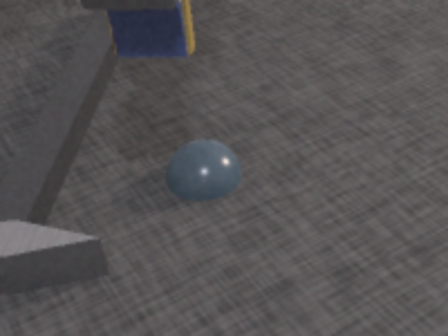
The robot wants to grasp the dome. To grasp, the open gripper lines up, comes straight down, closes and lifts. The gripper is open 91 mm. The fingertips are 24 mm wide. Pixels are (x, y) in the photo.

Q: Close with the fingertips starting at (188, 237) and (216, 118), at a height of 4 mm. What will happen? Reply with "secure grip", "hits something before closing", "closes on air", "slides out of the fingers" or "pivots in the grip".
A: secure grip
